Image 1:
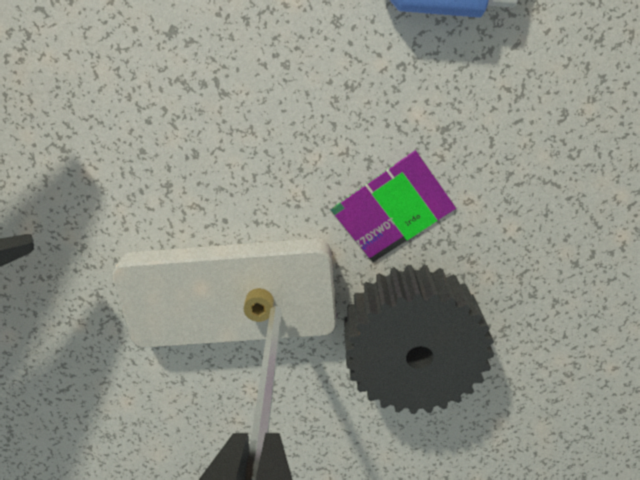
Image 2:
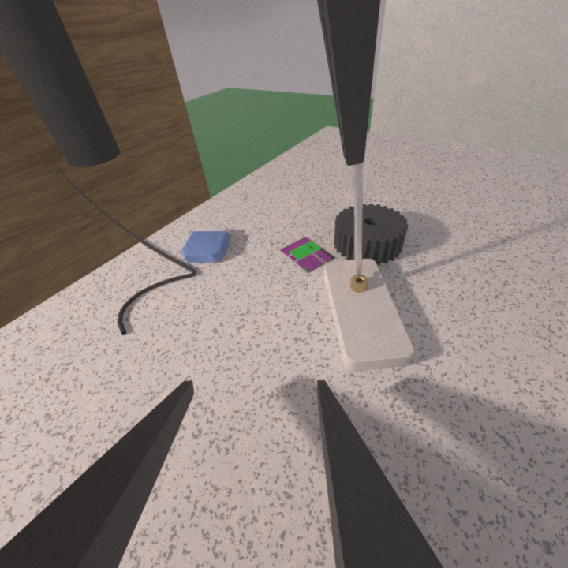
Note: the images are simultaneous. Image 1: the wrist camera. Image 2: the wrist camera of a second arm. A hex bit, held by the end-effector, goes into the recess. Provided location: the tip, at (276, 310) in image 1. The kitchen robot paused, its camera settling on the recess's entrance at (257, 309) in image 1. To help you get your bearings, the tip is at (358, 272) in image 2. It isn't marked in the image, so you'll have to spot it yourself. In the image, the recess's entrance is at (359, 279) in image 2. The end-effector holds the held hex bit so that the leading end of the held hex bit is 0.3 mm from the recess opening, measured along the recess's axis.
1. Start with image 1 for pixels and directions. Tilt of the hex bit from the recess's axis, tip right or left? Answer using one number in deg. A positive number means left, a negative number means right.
0
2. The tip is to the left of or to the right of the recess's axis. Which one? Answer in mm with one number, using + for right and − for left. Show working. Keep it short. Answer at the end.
Tip at (276, 310), recess at (257, 309)
Gap along the axis ≈ 0.3 mm
Pushed straight in, it lands at (276, 310)
Its miss has a component of 18.2 px right
Scale that way ≈ 2.98 px/mm
Offset = 18.2 / 2.98 = 6.1 mm
Answer: +6.1
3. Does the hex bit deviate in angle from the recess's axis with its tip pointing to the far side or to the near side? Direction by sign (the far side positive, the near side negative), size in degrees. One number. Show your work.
Tip at (276, 310)
50 mm back along its center line: (264, 402)
If it were straight, that would be at (260, 418)
The difference has a component of 15.7 px to the near side
At about 3.04 px/mm, that's 15.7 / 3.04 = 5.2 mm
Its back end leans asin(5.2 / 50) = 6° that way, so its tip points to the far side
Answer: +6
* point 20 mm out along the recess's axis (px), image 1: (250, 345)
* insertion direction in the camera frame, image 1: [0.01, -0.43, 0.90]
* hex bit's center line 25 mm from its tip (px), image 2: (358, 238)
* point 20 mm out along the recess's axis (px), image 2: (363, 253)
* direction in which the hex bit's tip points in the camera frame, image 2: [0.16, 0.72, 0.67]
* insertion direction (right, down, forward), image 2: [0.07, 0.72, 0.70]
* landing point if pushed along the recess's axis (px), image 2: (358, 272)
